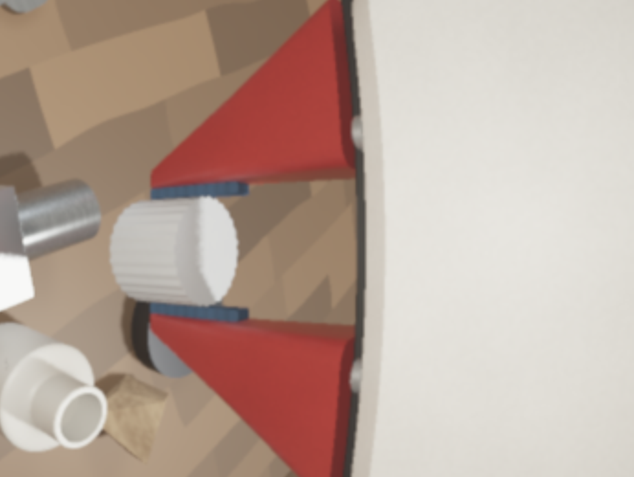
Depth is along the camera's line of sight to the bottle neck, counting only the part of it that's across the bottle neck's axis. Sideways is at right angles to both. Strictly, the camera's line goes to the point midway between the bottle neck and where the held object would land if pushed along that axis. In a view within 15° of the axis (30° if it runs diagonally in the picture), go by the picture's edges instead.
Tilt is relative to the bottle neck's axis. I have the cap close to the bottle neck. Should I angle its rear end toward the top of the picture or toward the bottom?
Bottom
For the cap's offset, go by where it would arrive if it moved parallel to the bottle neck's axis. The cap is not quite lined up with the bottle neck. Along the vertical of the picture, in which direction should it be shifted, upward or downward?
Downward
